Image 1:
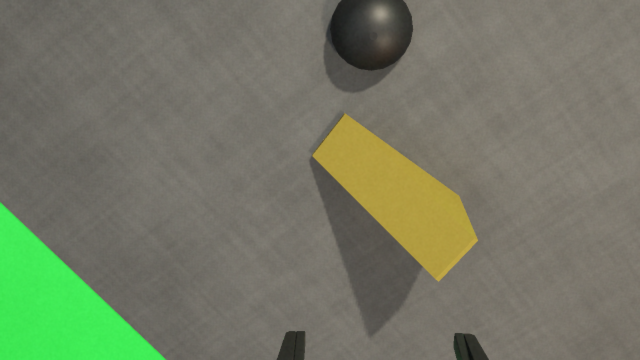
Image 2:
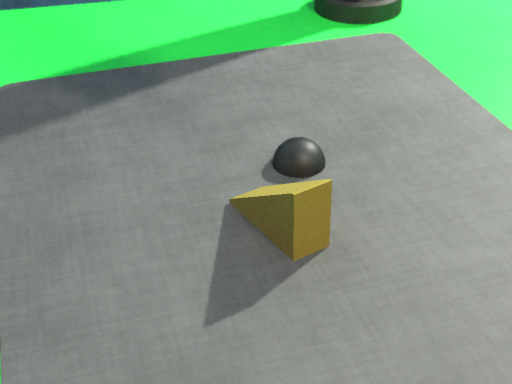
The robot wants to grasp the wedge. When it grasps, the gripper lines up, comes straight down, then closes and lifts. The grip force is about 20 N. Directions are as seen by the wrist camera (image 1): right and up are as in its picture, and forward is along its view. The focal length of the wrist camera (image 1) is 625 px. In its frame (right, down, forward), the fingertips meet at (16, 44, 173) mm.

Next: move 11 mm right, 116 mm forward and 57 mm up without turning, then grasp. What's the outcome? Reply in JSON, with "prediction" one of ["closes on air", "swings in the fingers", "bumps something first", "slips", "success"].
{"prediction": "slips"}
